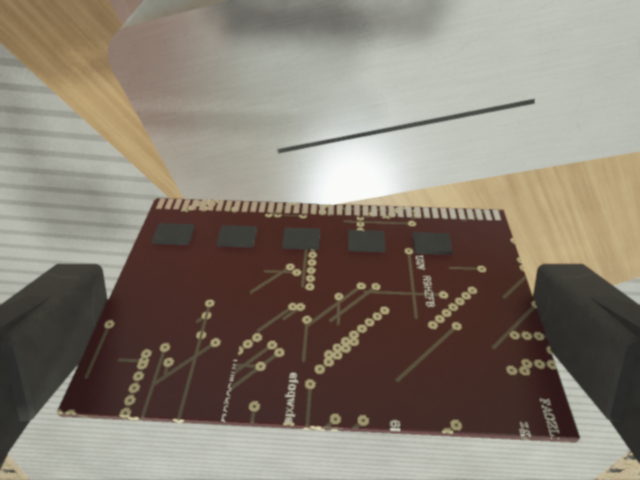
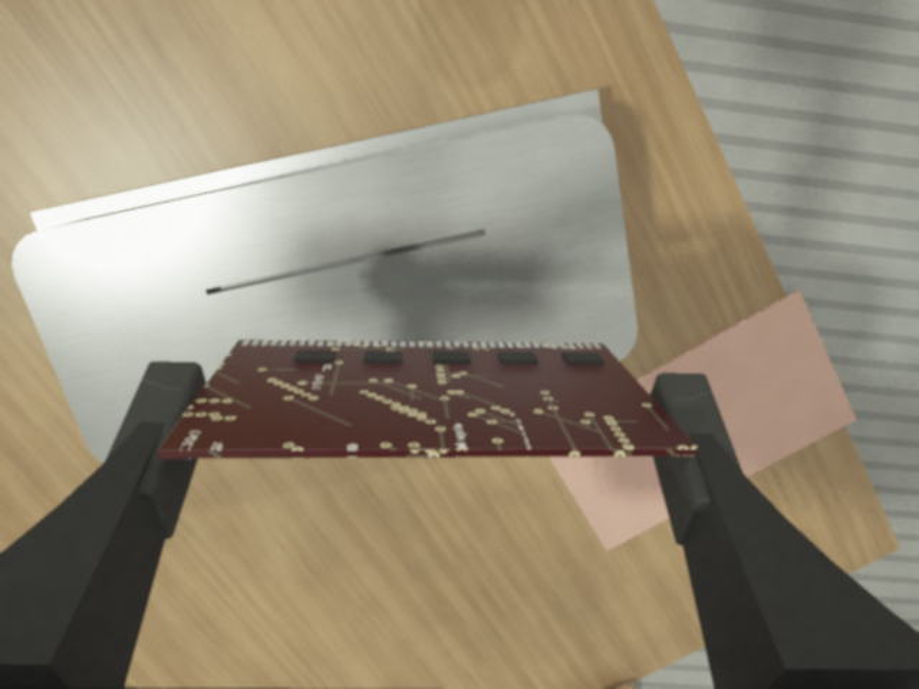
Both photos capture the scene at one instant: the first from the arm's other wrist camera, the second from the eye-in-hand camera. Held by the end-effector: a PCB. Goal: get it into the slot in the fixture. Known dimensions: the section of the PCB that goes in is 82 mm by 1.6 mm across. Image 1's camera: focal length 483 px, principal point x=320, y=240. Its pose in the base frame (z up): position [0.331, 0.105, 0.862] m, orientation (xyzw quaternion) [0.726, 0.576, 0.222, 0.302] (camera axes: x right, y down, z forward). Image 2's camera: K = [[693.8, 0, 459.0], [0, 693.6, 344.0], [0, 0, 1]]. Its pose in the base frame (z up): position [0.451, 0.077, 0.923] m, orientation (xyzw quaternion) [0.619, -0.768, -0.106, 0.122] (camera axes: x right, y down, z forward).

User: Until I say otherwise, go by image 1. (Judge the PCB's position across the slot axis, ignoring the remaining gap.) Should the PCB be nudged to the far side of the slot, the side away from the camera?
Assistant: Yes
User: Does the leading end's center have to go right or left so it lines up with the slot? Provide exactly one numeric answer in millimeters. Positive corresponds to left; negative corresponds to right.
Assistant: -21
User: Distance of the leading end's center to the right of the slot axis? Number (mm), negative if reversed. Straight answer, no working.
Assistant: -21
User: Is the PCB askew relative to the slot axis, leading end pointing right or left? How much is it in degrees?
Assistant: Right, 1 deg
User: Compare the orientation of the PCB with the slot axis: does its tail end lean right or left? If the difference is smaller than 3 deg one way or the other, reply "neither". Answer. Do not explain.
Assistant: neither
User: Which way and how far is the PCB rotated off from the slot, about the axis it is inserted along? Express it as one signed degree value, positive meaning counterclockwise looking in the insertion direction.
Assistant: -14°
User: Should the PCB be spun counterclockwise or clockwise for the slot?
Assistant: Counterclockwise
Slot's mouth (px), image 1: x=399, y=127
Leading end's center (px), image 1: x=327, y=205
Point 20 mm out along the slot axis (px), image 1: x=406, y=163
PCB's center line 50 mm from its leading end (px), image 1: x=314, y=404
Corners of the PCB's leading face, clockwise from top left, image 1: x=163, y=197, x=495, y=208, x=493, y=213, x=164, y=202
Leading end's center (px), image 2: x=424, y=344
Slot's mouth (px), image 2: x=345, y=262
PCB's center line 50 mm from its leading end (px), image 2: x=435, y=442
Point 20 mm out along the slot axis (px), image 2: x=337, y=277
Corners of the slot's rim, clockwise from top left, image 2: x=210, y=288, x=479, y=229, x=480, y=236, x=212, y=294
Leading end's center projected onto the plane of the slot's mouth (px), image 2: x=423, y=291
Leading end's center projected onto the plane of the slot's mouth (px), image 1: x=329, y=103
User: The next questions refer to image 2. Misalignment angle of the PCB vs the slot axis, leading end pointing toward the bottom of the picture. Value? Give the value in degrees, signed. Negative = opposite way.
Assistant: 0
